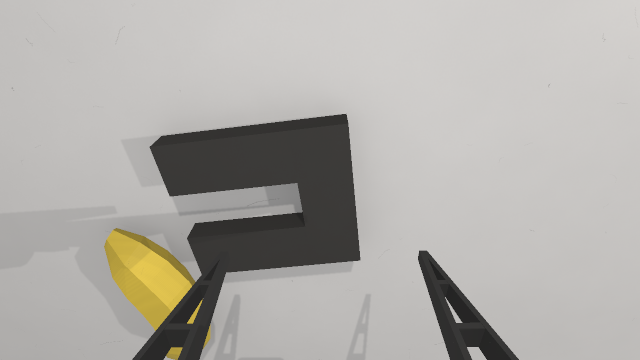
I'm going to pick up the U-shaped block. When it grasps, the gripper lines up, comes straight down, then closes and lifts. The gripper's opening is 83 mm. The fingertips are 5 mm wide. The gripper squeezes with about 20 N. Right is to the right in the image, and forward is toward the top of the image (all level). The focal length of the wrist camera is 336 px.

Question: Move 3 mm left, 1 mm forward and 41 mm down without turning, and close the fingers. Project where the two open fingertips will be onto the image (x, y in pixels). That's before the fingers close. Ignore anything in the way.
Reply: (241, 202) and (394, 201)

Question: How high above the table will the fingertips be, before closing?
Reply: 10 mm

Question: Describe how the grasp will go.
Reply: It's held firmly, and lifts cleanly.

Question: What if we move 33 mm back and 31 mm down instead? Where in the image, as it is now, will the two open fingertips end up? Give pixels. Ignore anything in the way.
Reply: (249, 261) and (396, 260)

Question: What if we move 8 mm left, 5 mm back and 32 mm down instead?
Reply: (230, 220) and (386, 219)

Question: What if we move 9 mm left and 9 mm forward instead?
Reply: (205, 239) and (400, 239)

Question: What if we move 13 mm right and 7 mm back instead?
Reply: (260, 267) and (445, 266)
